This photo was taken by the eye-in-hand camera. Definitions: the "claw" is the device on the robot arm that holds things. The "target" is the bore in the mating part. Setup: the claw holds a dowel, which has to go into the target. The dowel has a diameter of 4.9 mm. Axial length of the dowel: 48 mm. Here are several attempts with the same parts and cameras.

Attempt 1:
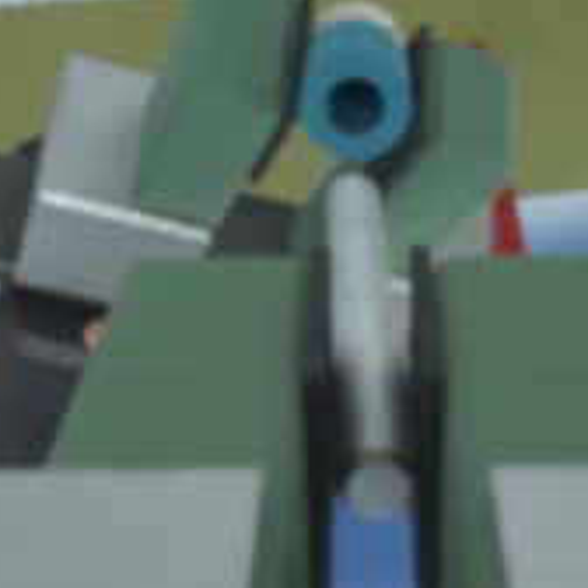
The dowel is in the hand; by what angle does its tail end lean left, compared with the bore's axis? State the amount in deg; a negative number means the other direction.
-2.1
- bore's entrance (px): (355, 106)
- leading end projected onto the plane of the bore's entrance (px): (352, 134)

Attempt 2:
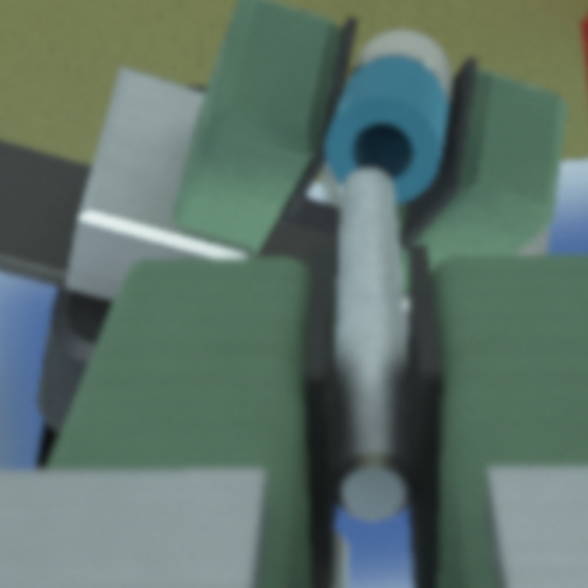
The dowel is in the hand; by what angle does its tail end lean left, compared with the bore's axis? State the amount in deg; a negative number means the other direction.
-6.0
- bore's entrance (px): (382, 152)
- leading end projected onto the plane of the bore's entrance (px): (381, 140)

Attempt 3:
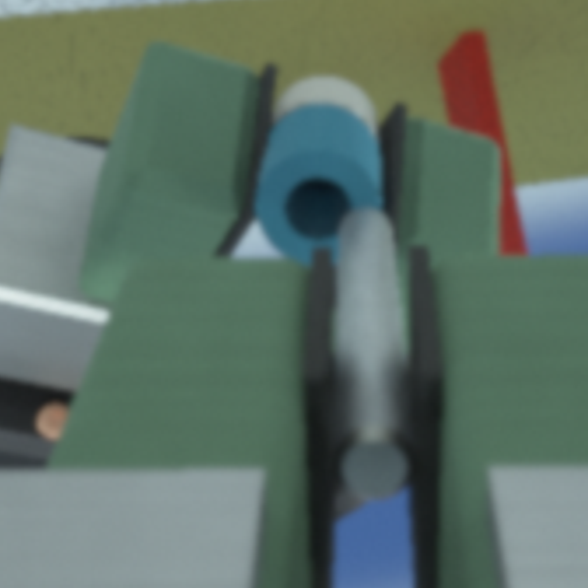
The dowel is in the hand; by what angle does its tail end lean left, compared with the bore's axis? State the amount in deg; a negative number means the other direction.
0.0
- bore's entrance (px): (318, 209)
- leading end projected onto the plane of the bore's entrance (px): (365, 229)

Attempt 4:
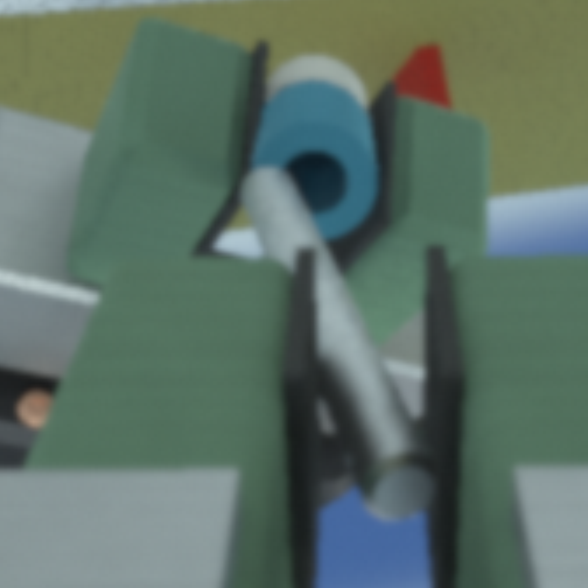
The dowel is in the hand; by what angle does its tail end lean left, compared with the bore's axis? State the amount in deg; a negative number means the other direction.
-11.6
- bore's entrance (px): (314, 182)
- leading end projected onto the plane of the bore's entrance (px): (267, 181)

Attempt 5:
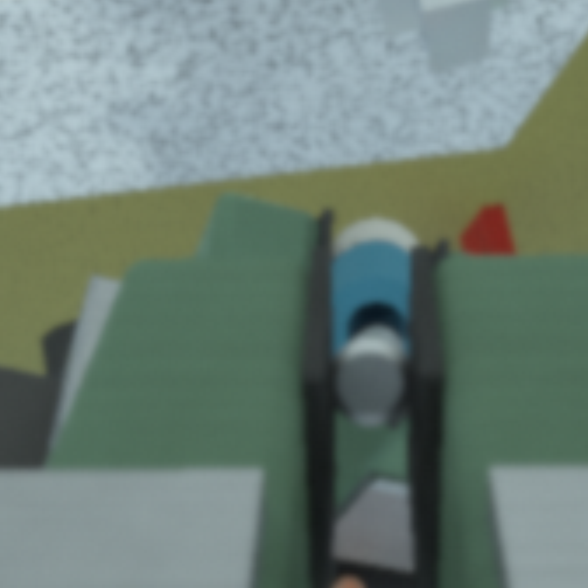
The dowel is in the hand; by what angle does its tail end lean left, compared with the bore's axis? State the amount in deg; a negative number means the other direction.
+0.6
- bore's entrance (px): (376, 330)
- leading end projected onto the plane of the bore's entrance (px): (377, 318)

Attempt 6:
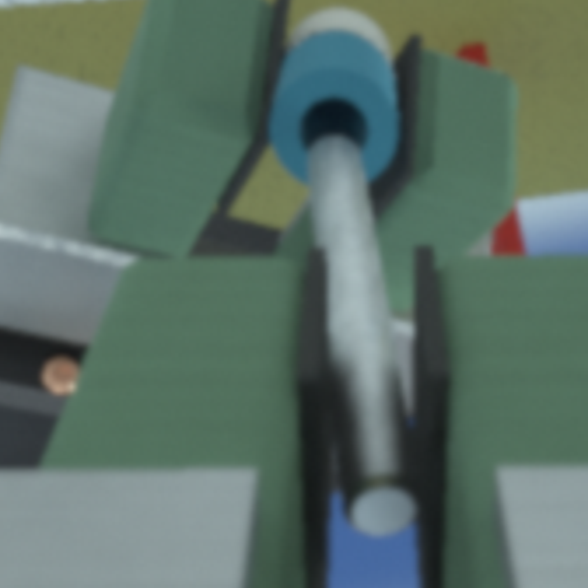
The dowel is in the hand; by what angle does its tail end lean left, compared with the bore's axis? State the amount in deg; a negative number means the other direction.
-4.9
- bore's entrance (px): (333, 131)
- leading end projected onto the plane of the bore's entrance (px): (333, 152)
